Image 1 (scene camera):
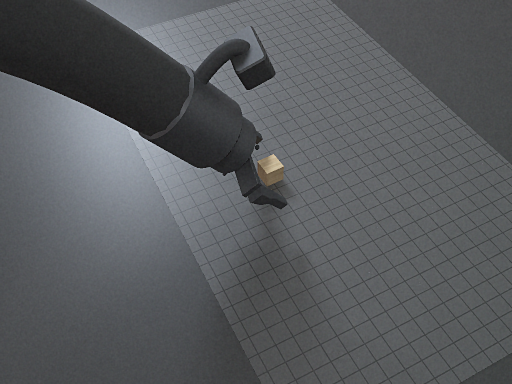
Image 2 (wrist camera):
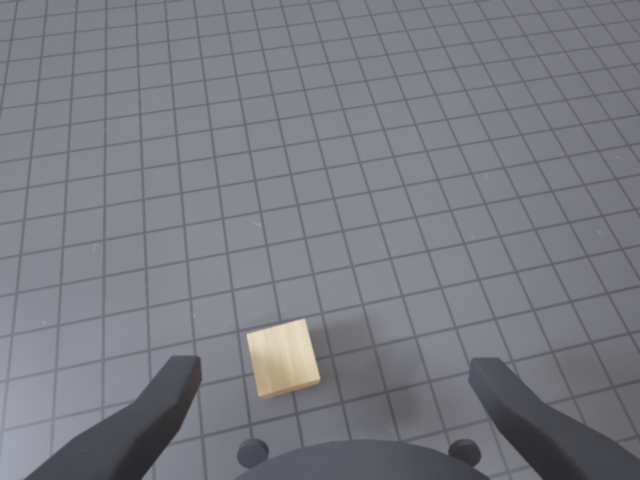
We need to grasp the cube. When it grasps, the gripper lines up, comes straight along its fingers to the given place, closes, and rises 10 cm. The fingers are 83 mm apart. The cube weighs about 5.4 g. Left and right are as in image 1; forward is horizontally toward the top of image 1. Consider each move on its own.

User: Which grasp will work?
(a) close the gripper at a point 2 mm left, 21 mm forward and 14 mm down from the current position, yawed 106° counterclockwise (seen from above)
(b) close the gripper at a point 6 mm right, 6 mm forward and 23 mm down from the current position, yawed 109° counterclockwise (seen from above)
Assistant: (a)
